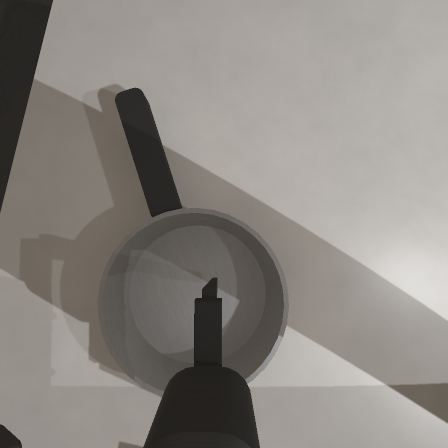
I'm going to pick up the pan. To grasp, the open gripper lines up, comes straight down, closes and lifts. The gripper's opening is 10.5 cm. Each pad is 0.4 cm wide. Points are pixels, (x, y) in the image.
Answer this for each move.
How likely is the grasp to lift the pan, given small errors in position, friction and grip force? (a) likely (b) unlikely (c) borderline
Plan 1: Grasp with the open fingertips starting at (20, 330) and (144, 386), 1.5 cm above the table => b
